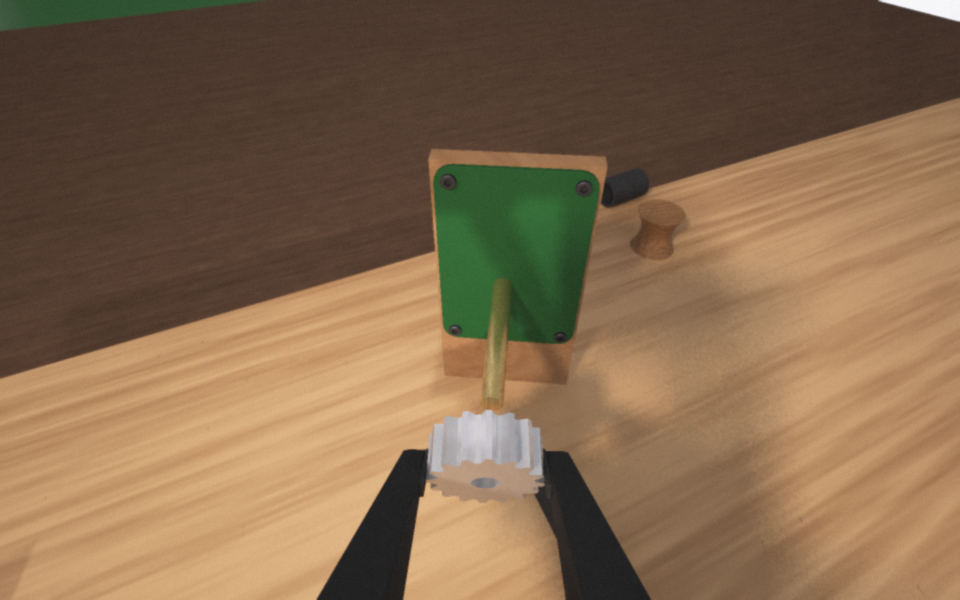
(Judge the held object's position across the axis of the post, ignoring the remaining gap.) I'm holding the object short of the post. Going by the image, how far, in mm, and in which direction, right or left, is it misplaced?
0.9 mm, left

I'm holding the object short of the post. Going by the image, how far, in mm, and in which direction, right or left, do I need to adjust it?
0.9 mm, right

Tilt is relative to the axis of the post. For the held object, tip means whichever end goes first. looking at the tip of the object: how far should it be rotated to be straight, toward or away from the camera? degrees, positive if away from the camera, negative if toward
+7°

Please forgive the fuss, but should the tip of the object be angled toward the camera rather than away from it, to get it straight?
No

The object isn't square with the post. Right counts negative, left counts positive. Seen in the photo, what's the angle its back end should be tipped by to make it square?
5°

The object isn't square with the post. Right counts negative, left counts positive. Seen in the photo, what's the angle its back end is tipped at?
-5°
